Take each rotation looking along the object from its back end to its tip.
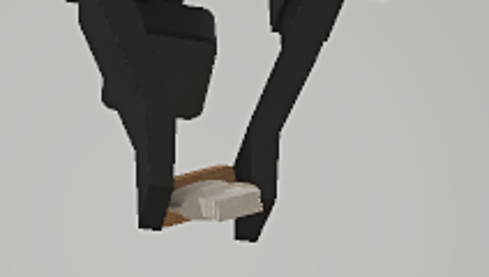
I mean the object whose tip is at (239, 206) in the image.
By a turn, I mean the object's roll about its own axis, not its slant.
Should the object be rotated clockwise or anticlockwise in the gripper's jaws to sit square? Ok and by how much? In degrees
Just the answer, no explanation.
22° anticlockwise
